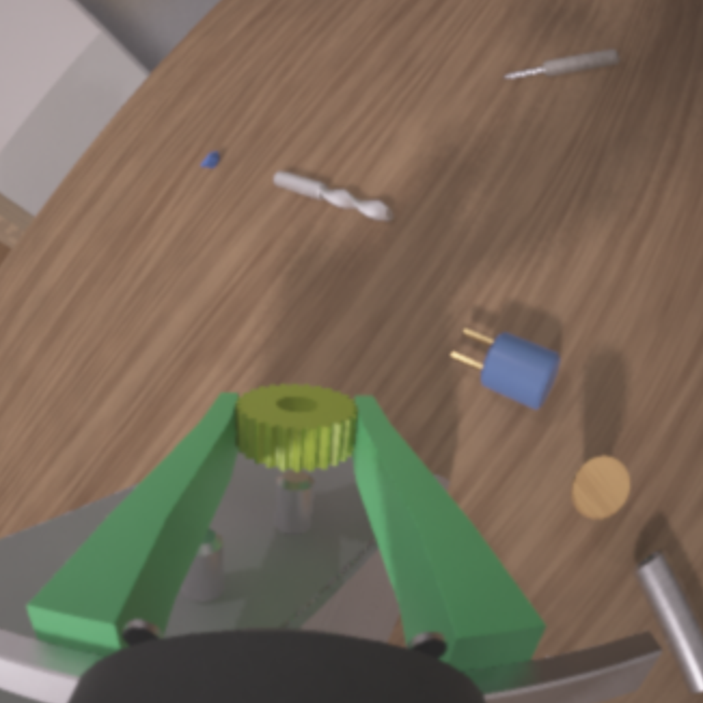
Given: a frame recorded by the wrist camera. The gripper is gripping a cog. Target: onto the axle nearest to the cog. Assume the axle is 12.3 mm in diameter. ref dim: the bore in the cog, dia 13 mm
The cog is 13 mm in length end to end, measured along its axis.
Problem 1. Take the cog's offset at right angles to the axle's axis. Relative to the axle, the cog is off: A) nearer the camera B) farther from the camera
A
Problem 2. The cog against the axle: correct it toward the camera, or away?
away
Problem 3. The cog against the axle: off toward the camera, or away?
toward the camera
